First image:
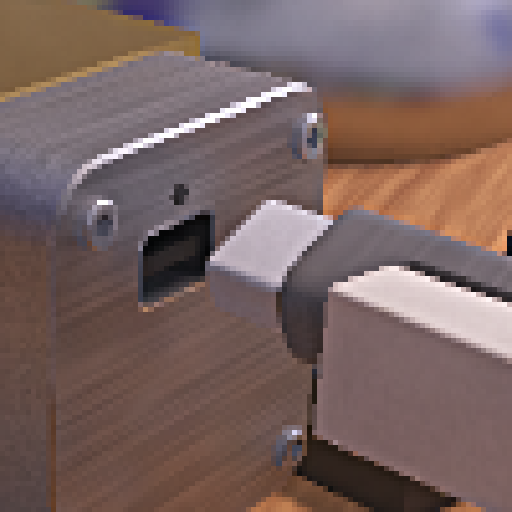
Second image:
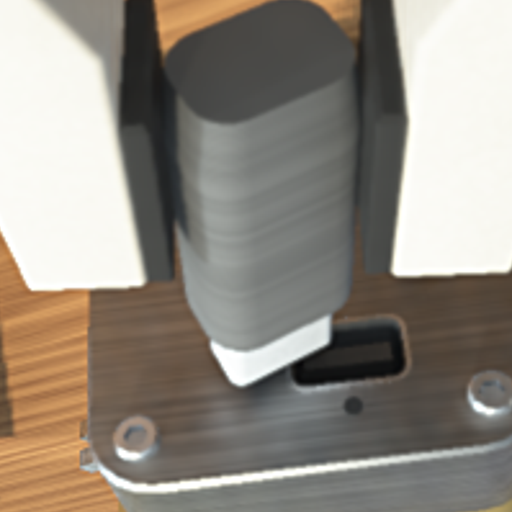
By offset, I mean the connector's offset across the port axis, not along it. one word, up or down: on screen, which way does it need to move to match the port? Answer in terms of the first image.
down

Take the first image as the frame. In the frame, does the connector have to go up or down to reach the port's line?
It has to go down in the frame.

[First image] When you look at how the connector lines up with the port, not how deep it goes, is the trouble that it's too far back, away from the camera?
Yes

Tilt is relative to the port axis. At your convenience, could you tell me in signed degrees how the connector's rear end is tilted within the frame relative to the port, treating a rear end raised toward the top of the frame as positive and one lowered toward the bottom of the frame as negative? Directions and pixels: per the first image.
-3°

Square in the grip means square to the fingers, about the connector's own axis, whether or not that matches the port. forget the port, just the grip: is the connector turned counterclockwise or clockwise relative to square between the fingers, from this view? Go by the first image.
counterclockwise

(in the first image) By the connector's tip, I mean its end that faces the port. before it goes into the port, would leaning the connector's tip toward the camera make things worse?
no

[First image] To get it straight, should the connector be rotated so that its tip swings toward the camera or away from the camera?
Toward the camera

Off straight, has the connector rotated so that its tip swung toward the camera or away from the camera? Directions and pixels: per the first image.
Away from the camera

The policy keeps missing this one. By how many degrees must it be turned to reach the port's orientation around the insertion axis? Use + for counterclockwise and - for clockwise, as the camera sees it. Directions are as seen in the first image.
-24°

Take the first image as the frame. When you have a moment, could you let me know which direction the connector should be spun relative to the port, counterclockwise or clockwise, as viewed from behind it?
Clockwise
